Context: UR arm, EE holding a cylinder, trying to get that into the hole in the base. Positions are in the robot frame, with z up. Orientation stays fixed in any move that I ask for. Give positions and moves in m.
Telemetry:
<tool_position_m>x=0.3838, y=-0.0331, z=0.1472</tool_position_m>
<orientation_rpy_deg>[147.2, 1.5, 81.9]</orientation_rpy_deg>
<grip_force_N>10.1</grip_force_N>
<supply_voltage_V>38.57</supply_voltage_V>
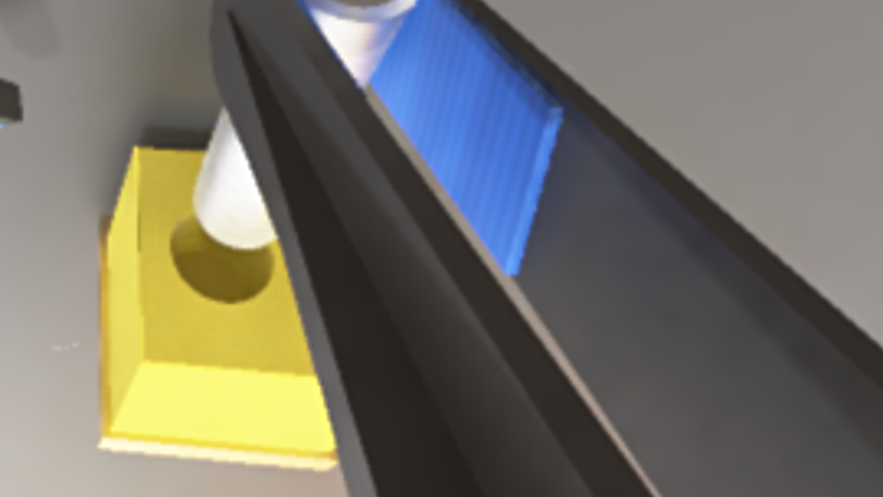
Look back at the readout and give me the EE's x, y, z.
x=0.3838, y=-0.0331, z=0.1472

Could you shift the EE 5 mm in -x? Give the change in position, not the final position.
x=-0.0050, y=0.0000, z=0.0000
